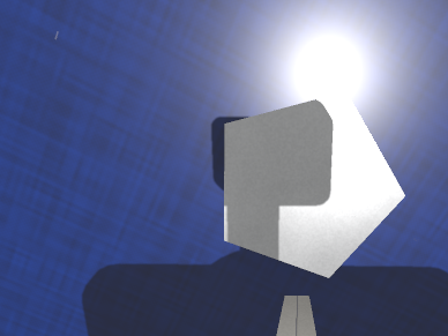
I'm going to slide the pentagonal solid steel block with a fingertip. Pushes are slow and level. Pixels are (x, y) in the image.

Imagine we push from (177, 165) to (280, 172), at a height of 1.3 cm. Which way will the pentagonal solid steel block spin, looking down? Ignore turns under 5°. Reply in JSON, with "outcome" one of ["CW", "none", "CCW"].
{"outcome": "none"}
